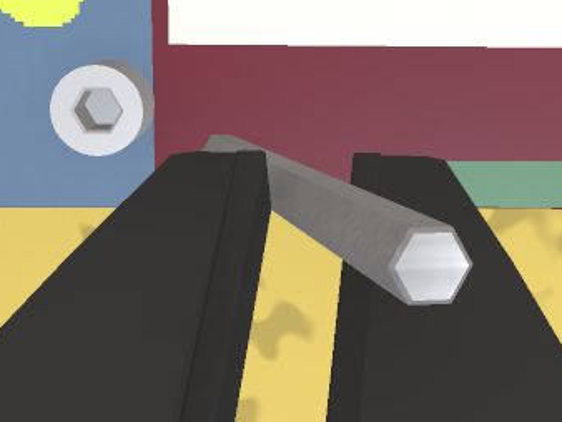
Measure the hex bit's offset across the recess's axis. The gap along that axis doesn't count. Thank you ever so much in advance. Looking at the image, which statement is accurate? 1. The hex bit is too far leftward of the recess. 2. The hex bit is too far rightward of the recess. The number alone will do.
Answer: 2
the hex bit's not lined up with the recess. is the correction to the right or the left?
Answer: to the left
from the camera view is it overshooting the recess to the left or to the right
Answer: to the right
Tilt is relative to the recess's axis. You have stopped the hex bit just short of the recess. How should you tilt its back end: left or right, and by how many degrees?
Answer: Left, 15°
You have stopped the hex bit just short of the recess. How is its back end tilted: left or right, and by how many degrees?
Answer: Right, 15°
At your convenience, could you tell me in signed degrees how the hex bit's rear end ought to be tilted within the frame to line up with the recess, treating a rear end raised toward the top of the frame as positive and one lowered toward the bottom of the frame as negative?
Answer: -5°
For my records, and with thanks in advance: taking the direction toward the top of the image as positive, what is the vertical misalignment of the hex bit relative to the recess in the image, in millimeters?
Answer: -3.3 mm
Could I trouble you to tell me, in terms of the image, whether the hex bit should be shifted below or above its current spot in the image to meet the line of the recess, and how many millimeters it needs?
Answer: Above, 3.3 mm
